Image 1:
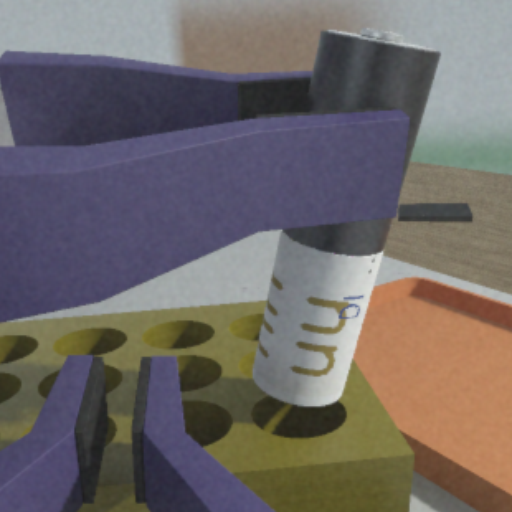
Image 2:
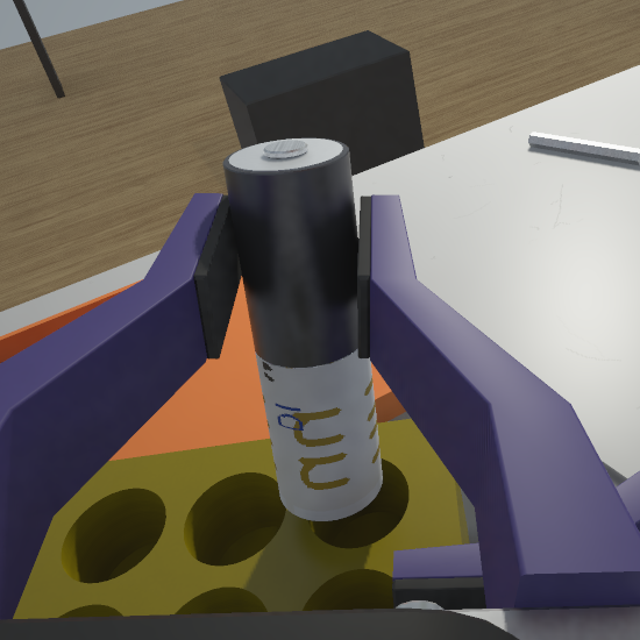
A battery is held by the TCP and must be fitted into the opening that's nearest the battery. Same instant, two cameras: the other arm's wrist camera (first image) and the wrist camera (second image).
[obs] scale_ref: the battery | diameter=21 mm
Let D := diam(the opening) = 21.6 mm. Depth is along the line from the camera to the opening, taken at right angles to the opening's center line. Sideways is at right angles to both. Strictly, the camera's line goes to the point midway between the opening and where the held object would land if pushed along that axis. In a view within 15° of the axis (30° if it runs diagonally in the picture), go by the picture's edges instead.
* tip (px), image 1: [297, 381]
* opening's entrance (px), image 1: [298, 412]
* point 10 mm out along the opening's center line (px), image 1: [298, 373]
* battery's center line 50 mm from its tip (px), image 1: [351, 158]
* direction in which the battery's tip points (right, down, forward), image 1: [-0.15, 0.84, 0.51]
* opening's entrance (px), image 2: [357, 499]
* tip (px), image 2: [331, 483]
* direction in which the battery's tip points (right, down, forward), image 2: [0.06, 0.93, 0.37]
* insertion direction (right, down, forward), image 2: [0.14, 0.83, 0.54]
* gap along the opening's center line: 5.7 mm
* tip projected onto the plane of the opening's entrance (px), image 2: [337, 500]
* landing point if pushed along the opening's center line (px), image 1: [297, 403]
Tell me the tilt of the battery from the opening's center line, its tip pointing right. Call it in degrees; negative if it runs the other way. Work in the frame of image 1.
-12
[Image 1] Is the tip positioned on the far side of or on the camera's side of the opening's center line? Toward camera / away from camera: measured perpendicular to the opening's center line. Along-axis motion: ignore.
far side
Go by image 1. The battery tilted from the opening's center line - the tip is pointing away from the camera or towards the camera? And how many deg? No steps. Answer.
away, 3°
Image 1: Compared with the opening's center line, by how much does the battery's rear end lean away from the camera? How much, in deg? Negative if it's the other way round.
-3
